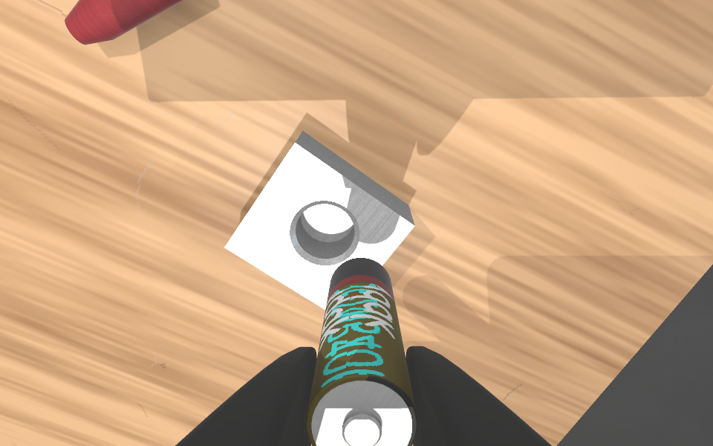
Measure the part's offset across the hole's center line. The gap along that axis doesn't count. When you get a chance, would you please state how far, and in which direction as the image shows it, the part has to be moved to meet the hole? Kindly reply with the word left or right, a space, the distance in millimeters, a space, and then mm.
left 10 mm

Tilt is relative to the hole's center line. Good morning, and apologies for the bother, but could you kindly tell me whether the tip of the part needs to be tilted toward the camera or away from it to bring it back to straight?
Toward

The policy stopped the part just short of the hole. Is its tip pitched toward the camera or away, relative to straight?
Its tip is pitched away from the camera.

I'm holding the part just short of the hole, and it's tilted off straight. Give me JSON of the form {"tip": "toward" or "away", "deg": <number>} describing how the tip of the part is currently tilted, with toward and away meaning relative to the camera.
{"tip": "away", "deg": 8}

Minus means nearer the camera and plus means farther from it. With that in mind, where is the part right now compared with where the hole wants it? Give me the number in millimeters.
+2 mm

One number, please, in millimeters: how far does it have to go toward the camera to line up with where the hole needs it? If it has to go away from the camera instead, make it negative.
+2 mm

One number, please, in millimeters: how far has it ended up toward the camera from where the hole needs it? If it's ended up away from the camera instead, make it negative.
-2 mm
